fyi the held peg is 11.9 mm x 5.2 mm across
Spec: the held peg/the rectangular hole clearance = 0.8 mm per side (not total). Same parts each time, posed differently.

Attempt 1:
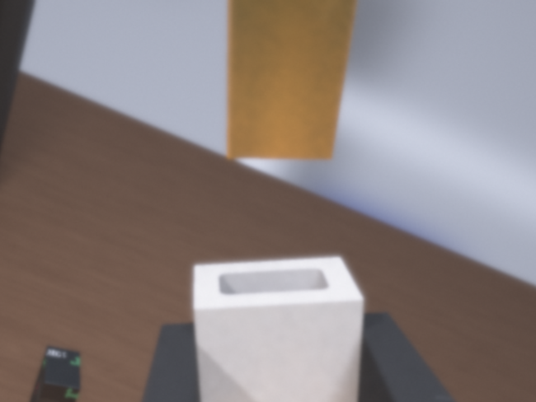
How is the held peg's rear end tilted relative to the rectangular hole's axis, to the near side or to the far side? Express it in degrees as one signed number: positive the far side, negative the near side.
-22
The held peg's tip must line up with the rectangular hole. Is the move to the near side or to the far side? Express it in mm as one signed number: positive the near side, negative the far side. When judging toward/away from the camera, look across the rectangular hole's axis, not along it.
1.4
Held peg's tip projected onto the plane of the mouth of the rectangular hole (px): (279, 276)
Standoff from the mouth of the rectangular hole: 16.5 mm

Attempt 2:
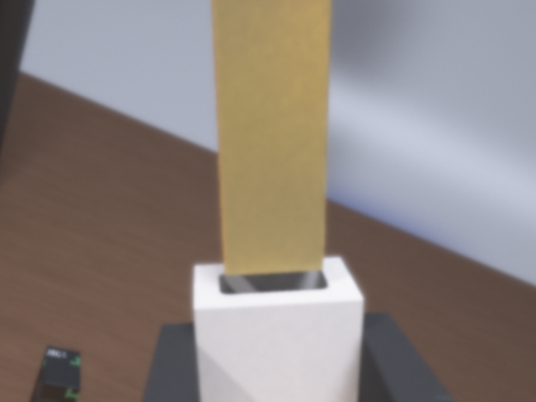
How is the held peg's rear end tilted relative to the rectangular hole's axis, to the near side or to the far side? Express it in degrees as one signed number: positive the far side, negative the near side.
0
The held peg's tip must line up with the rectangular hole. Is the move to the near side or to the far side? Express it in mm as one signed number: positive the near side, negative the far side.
0.0
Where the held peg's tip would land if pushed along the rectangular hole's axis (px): (272, 281)
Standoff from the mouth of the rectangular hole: 2.3 mm

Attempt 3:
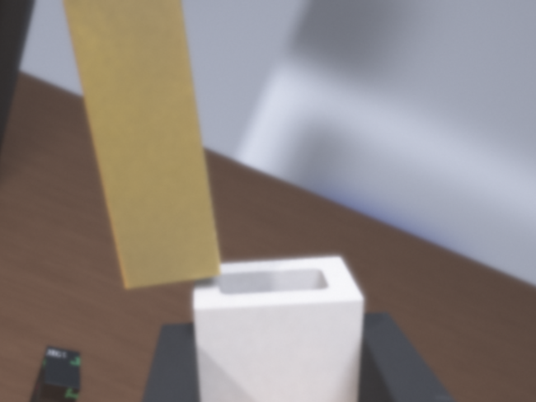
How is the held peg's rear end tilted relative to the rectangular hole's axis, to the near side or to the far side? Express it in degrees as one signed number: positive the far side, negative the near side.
2
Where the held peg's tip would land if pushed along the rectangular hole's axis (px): (174, 286)
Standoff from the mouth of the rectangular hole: 1.7 mm

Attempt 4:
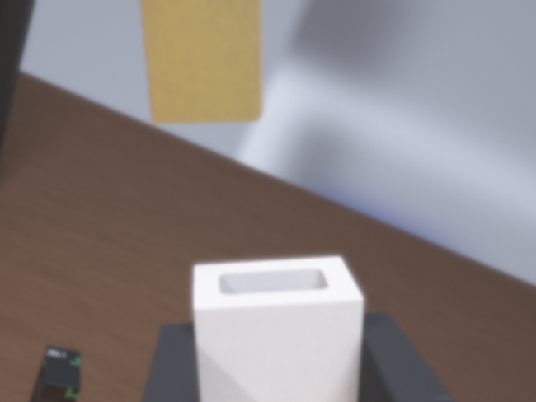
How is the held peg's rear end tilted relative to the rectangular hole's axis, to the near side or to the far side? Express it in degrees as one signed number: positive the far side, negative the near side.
-2
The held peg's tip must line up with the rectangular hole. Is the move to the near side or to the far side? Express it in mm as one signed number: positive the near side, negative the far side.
0.1
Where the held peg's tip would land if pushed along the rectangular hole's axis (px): (217, 282)
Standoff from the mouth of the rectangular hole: 20.3 mm

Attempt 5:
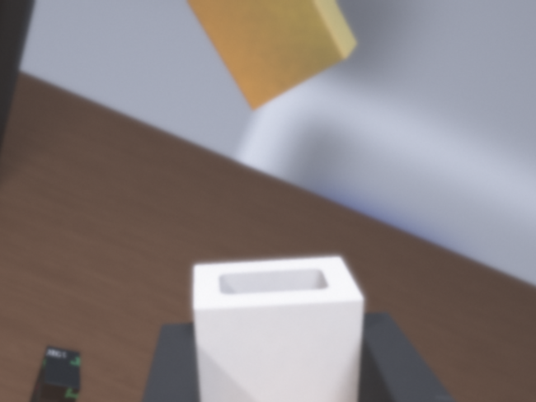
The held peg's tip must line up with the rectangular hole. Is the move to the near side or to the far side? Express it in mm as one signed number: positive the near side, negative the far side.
0.5
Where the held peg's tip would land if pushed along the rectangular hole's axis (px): (300, 279)
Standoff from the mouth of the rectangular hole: 23.9 mm

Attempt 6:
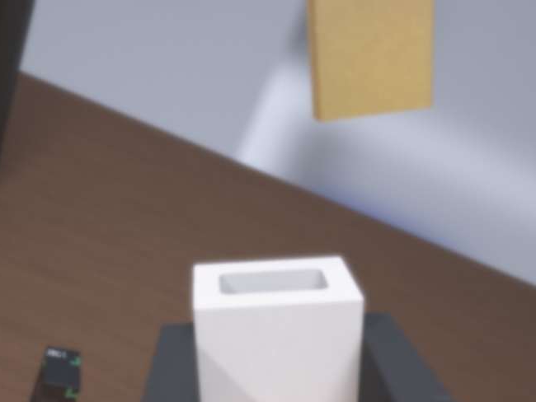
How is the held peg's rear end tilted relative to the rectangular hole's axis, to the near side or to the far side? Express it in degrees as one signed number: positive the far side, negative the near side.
3
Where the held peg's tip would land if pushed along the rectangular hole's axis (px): (360, 277)
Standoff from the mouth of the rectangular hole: 19.9 mm

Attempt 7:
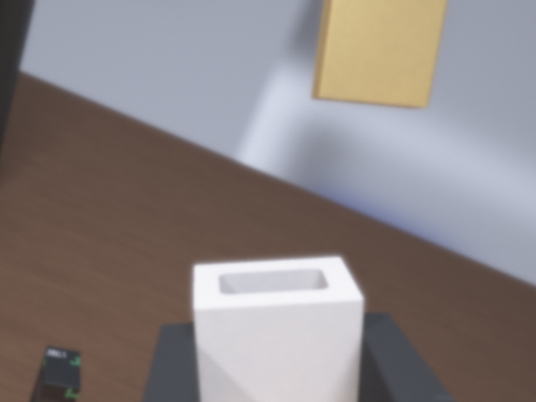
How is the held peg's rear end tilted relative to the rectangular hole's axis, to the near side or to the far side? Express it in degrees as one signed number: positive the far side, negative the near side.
12
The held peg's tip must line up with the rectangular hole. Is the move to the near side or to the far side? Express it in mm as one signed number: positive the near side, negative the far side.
2.3
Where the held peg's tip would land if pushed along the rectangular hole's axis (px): (357, 274)
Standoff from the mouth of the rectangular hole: 20.8 mm

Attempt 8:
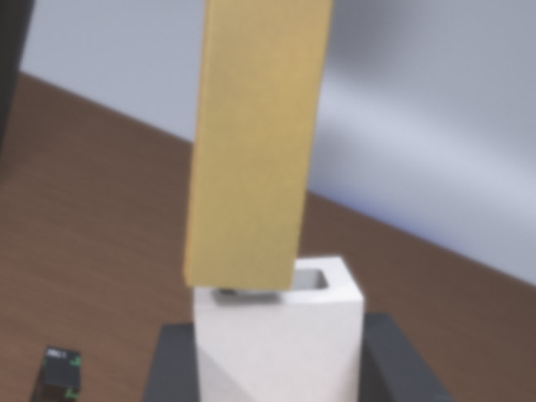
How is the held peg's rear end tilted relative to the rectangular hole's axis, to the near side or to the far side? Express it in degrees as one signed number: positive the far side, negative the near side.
6
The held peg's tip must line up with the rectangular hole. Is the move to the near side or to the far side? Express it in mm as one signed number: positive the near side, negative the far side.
-6.1
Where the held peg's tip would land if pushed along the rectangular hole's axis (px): (237, 303)
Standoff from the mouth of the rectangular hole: 2.9 mm
